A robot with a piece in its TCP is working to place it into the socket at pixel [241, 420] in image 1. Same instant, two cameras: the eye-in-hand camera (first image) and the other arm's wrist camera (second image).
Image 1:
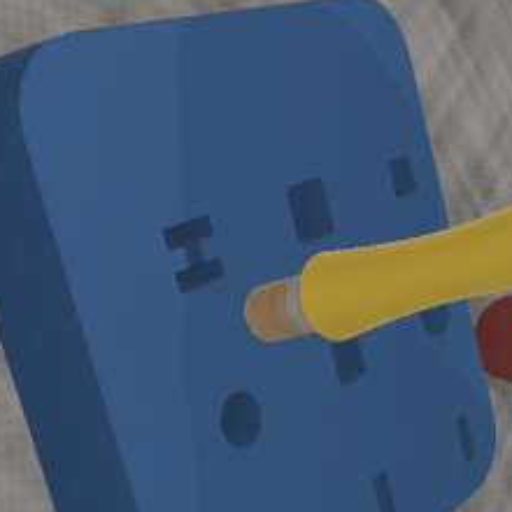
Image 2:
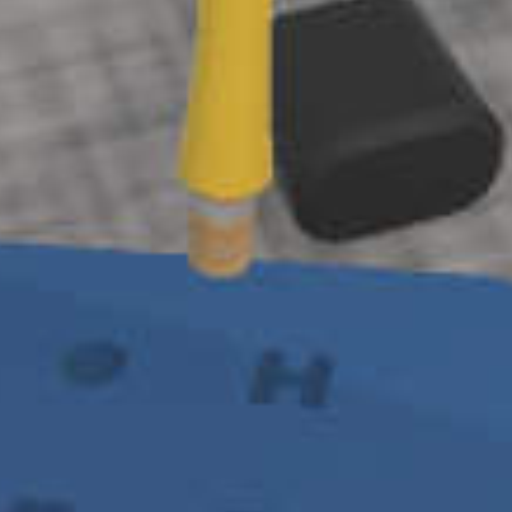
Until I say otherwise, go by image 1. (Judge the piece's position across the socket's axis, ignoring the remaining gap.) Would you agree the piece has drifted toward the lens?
Yes

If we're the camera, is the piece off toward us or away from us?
toward us

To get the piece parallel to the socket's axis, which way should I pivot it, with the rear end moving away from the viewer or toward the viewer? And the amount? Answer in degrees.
away, 7 degrees

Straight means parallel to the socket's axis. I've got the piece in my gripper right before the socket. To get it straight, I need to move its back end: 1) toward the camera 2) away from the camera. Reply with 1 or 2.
2

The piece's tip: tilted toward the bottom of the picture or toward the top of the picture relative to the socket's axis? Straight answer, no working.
down
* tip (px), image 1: (266, 314)
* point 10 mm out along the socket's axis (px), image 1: (303, 417)
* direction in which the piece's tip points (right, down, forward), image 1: [-0.72, 0.16, 0.67]
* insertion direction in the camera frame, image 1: [-0.80, 0.07, 0.59]
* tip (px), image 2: (219, 259)
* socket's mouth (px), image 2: (93, 363)
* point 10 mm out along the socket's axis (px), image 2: (80, 291)
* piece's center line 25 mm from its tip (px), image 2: (232, 42)
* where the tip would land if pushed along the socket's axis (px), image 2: (229, 348)
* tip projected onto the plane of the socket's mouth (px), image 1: (188, 322)

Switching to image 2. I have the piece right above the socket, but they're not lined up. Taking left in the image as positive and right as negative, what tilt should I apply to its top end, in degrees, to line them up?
8°
